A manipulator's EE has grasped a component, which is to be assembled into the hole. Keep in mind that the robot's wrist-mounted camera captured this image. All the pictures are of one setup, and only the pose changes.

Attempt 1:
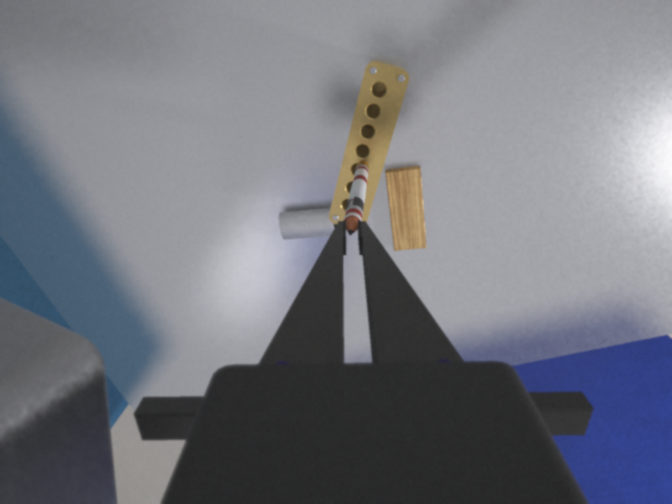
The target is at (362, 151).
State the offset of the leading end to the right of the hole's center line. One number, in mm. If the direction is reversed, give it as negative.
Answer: 1
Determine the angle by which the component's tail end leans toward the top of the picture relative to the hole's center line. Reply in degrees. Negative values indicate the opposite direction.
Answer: 0.0

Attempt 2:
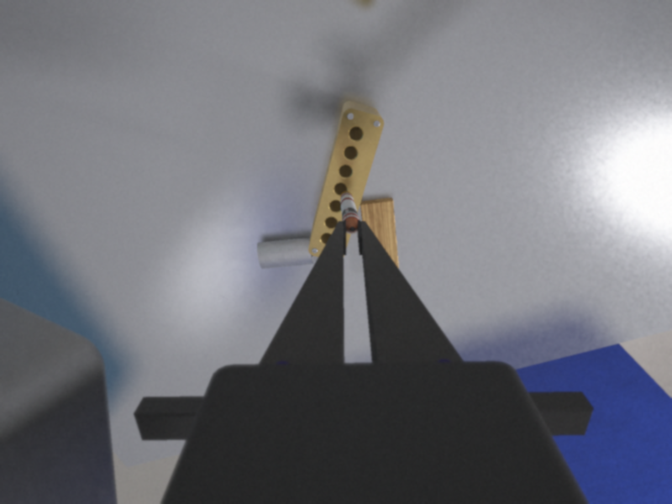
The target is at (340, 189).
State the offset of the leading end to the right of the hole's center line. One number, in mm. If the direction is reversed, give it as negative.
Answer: 4
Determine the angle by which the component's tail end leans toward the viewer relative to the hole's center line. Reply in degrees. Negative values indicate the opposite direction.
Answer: 11.1

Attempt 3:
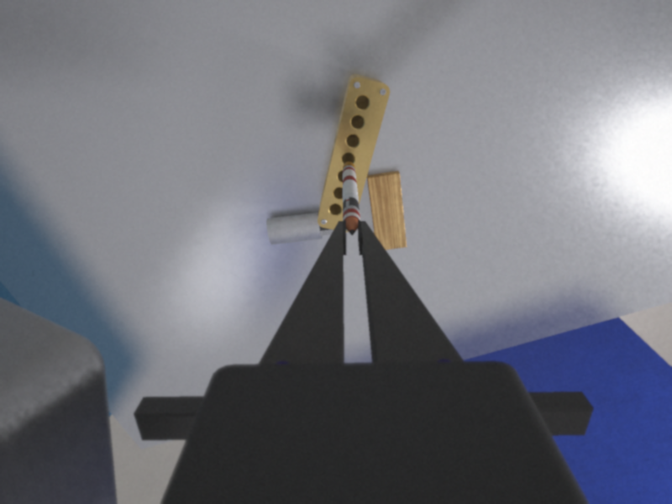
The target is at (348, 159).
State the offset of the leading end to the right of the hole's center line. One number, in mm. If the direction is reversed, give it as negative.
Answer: 0
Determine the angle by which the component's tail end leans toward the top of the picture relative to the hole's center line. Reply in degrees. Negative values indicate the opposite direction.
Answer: -0.1

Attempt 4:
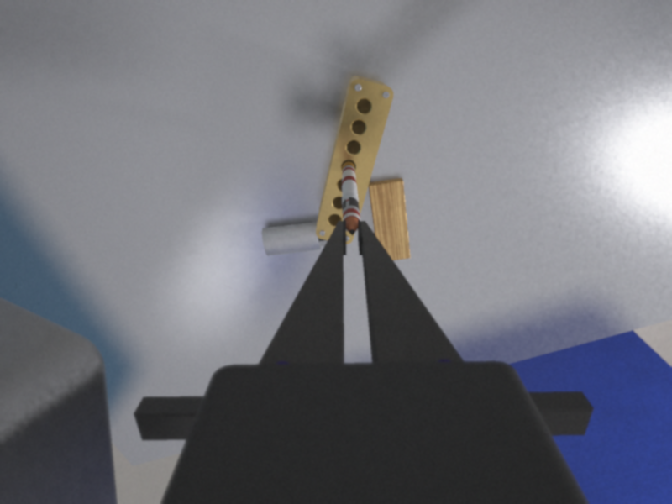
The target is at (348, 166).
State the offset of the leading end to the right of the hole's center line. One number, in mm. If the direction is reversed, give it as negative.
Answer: 0
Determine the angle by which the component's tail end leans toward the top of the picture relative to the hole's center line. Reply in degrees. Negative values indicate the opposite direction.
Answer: 0.0

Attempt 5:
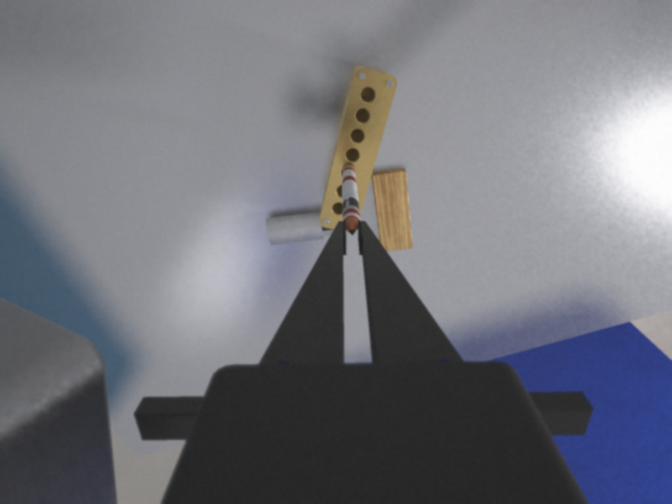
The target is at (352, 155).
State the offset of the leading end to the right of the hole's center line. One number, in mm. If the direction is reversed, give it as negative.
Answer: -3
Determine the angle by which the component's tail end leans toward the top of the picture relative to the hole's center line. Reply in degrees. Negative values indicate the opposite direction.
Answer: 0.0

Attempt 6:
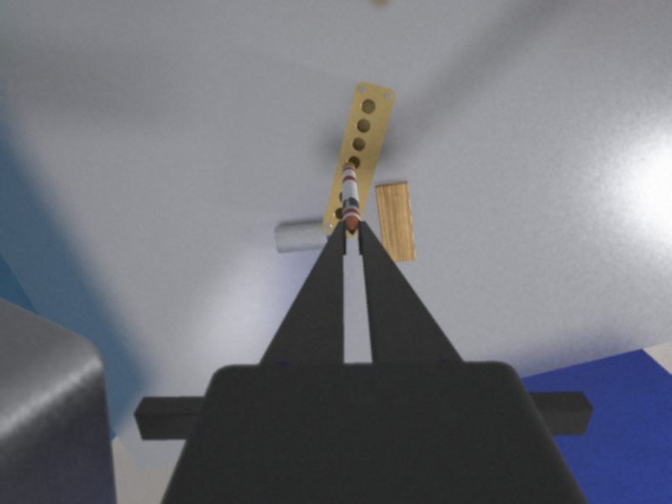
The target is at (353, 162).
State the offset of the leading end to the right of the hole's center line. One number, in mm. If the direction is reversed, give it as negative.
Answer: -3
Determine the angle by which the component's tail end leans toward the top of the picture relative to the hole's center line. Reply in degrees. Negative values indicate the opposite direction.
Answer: -6.8

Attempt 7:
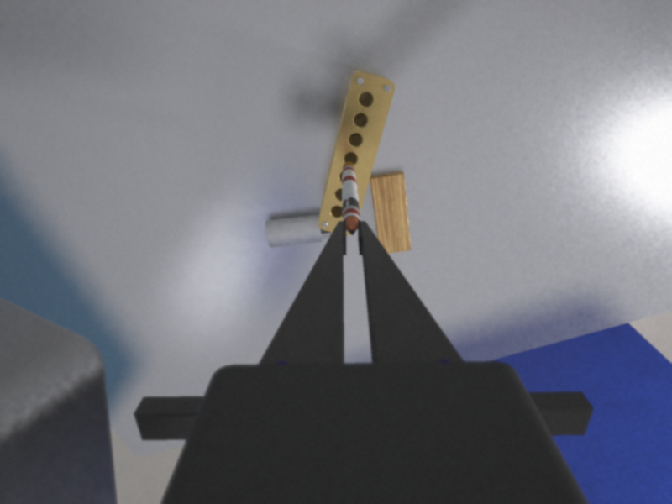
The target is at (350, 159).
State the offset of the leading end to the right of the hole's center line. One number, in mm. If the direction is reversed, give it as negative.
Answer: -2
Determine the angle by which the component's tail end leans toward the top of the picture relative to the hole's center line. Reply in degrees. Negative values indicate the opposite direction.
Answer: 0.0

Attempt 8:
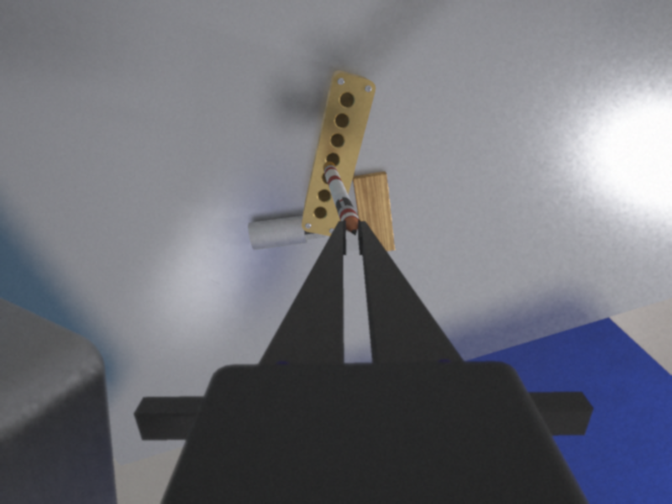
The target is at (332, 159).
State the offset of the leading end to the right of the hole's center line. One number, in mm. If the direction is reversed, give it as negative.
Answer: -3
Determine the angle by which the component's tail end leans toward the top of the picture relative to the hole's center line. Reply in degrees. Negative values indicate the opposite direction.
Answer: -0.1
